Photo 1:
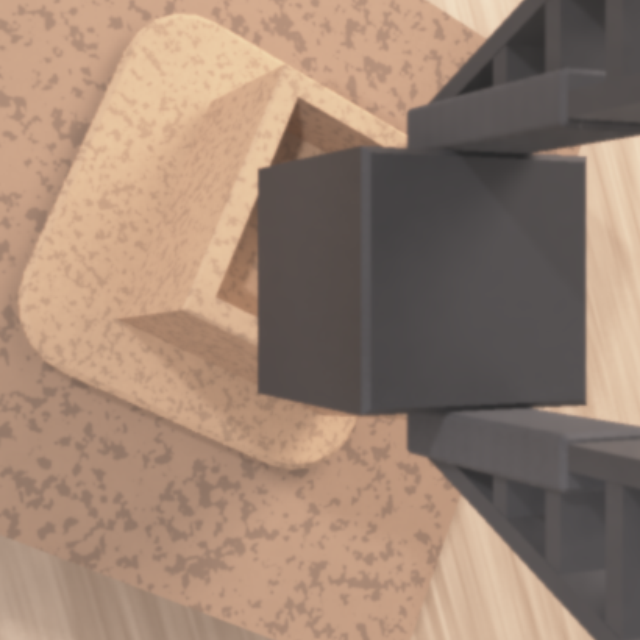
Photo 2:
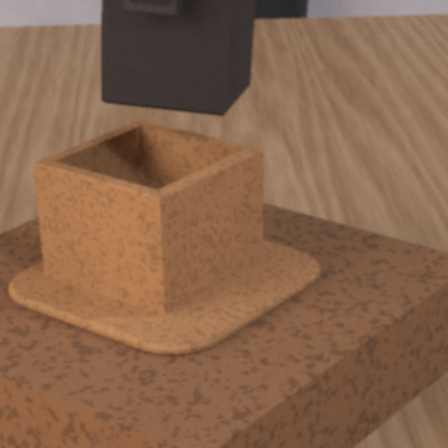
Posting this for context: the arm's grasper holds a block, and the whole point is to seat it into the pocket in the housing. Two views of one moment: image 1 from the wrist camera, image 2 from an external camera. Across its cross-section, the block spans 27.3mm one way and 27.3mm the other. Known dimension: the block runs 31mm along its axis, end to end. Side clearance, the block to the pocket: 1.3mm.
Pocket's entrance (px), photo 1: (349, 243)
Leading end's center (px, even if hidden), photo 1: (356, 280)
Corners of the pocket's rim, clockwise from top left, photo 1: (298, 96), (469, 196), (399, 388), (215, 296)
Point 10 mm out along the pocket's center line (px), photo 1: (385, 236)
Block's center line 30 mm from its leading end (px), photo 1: (479, 280)
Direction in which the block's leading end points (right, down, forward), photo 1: [-0.41, 0.00, 0.91]
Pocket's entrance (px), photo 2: (149, 155)
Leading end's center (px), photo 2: (178, 95)
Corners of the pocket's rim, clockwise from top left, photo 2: (54, 161), (142, 125), (242, 149), (157, 189)
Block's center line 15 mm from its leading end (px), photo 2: (180, 25)
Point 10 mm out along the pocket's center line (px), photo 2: (147, 111)
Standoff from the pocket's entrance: 12.0 mm
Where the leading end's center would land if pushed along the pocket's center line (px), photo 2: (179, 148)
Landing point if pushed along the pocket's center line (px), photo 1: (314, 287)
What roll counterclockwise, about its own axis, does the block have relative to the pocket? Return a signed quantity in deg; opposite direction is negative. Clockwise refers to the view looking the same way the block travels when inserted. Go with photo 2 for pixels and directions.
+25.2
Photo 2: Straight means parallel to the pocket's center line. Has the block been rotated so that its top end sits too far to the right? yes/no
yes
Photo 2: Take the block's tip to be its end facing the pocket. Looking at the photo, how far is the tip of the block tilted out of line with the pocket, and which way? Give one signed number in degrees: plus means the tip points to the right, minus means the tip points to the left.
-4.1°
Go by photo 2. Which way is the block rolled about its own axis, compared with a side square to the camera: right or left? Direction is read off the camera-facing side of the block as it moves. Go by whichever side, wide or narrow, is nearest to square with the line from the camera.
Left
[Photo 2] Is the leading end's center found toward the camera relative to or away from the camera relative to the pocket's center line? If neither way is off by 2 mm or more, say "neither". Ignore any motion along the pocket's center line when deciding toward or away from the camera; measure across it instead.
Away
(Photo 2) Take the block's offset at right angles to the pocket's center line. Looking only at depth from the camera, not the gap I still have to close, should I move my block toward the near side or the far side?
Toward the near side.
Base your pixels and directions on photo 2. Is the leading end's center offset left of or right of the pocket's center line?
Right
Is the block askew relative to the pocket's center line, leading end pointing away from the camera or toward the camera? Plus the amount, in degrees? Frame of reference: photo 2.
Toward, 3.0°
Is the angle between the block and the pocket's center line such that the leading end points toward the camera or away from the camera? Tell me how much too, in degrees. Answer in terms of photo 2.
Toward, 3.0°
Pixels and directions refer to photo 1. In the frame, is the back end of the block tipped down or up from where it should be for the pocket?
down
